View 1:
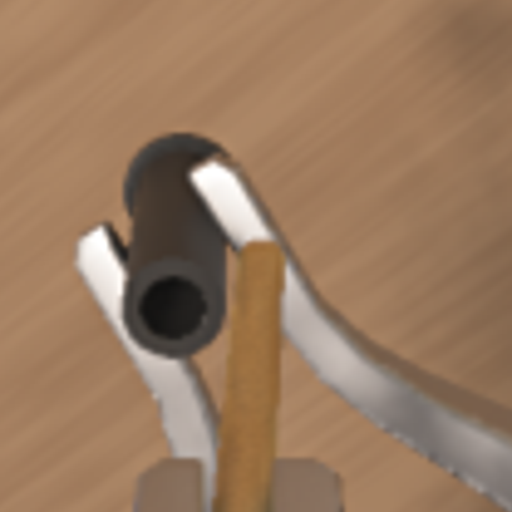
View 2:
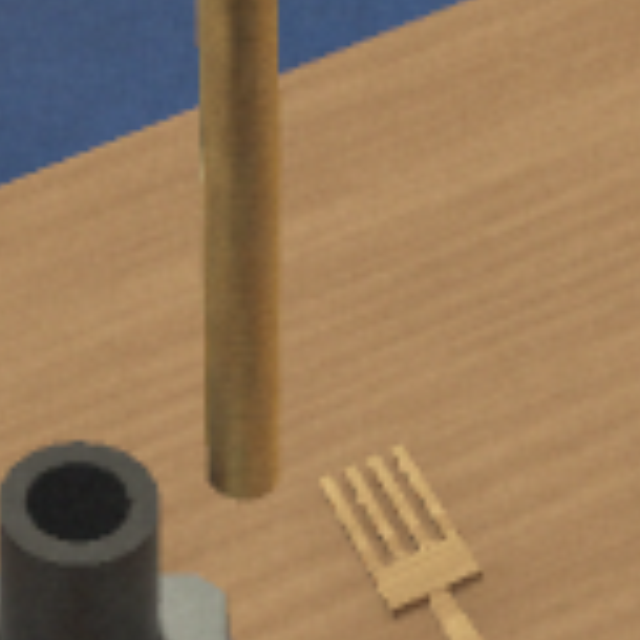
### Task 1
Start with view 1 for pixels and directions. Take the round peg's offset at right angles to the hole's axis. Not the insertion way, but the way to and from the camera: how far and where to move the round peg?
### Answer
5.8 mm farther from the camera

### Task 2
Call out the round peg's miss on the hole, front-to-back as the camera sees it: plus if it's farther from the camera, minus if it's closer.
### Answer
-5.8 mm

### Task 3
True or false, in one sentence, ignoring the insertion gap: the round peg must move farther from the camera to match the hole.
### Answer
True, it must move farther from the camera.

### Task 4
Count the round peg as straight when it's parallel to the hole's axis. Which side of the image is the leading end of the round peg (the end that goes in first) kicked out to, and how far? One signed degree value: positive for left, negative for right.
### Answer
-3°

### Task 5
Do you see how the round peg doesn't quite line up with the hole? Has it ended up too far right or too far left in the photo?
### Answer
It's ended up too far right.

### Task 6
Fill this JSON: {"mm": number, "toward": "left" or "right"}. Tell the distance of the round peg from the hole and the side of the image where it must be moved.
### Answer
{"mm": 8.2, "toward": "left"}

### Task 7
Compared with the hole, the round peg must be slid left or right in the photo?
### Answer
Left
